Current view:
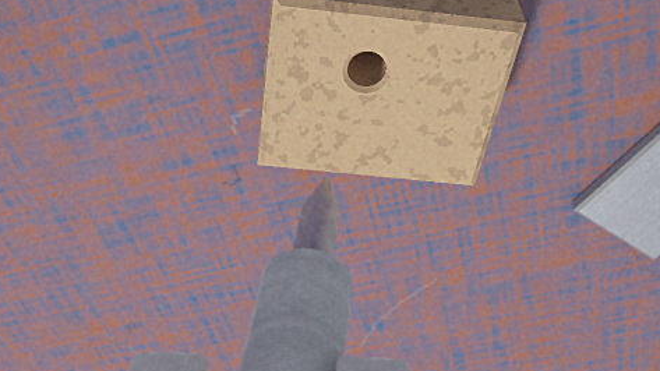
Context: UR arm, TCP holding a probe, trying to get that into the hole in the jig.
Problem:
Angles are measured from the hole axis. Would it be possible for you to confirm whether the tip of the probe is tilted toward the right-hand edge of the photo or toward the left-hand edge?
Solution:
It is tilted toward the right-hand edge.
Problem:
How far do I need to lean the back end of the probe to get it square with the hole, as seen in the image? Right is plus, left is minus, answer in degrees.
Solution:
7°
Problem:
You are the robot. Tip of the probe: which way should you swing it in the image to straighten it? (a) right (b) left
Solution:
b
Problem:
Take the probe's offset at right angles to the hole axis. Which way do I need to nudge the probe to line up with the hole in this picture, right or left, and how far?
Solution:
Right, 5.7 mm
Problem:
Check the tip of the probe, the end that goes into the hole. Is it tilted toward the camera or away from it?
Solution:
Away from it
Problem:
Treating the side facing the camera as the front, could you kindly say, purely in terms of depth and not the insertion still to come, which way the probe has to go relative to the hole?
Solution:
Toward the back
